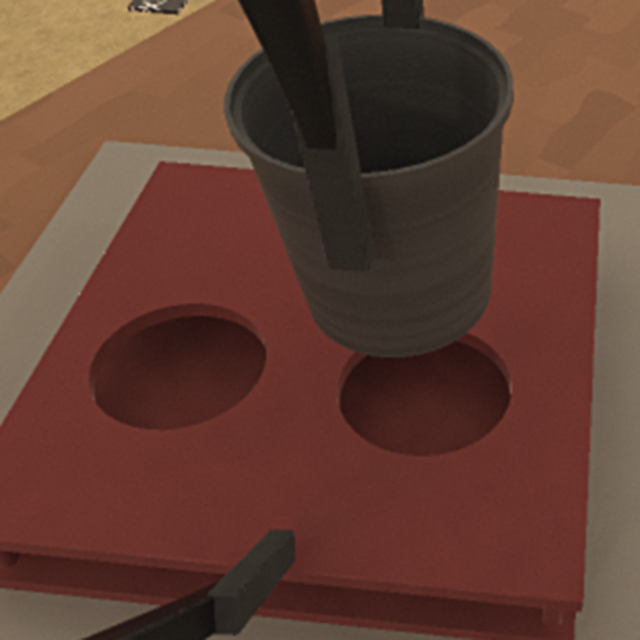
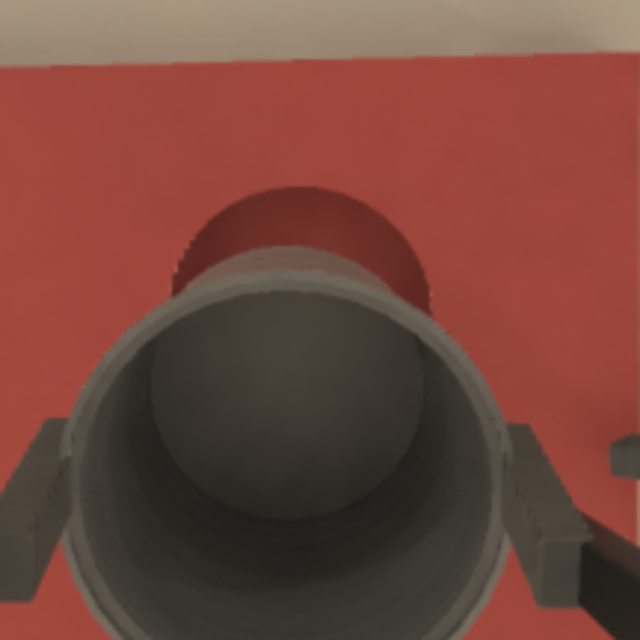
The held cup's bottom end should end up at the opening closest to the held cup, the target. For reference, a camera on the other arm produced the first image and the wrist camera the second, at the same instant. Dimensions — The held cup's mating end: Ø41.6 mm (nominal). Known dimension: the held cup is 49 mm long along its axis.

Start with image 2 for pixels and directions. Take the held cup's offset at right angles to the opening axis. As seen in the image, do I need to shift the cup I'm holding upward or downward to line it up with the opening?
upward

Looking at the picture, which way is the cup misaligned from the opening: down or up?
Down

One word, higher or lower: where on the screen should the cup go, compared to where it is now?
higher

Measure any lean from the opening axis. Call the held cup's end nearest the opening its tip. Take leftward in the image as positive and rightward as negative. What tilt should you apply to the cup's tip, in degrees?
-2°

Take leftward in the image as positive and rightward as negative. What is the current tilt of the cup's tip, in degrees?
2°

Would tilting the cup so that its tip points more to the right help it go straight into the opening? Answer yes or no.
yes

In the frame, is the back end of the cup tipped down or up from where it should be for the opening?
down
